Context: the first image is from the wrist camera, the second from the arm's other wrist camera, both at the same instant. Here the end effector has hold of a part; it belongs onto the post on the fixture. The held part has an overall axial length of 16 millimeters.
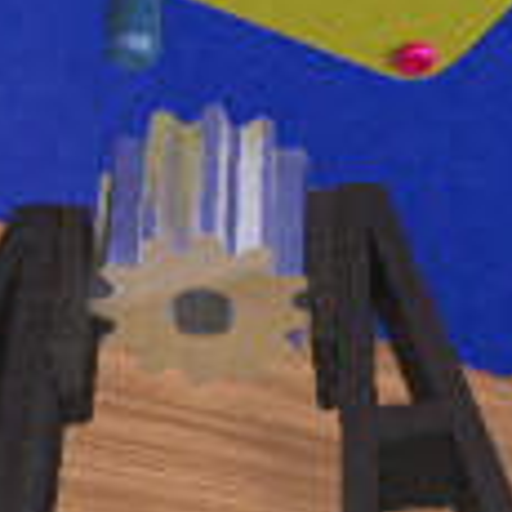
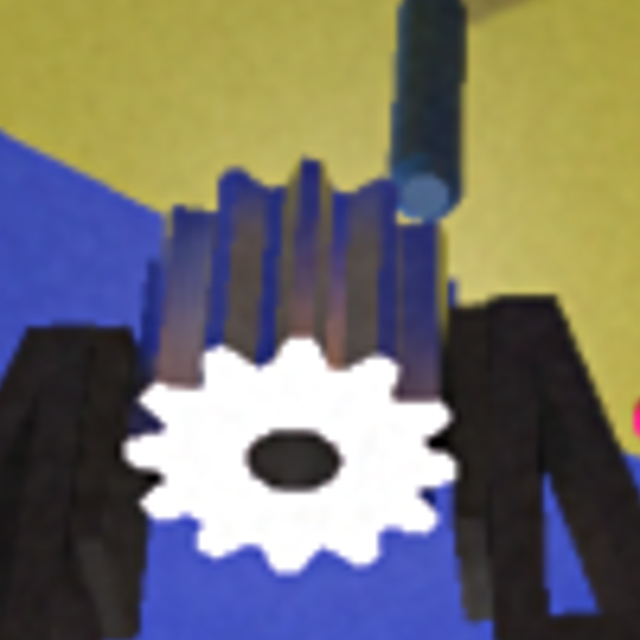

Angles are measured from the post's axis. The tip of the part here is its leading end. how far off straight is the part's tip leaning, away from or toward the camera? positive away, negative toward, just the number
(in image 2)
-10.6°
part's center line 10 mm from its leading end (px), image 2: (297, 389)
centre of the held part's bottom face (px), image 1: (208, 186)
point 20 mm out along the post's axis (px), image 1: (123, 233)
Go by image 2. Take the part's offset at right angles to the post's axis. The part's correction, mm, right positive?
7.6 mm
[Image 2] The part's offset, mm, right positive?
-7.6 mm
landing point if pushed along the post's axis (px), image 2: (315, 171)
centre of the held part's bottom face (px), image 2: (303, 278)
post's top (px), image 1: (131, 60)
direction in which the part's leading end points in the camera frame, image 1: [0.00, -0.74, 0.67]
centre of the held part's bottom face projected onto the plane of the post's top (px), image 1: (210, 71)
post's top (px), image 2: (425, 195)
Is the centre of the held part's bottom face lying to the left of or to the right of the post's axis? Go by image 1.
right
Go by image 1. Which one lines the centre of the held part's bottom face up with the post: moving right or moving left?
left
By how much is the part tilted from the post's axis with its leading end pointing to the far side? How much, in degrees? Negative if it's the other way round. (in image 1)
10.6
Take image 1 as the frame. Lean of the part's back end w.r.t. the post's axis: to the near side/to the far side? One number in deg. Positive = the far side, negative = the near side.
-10.6
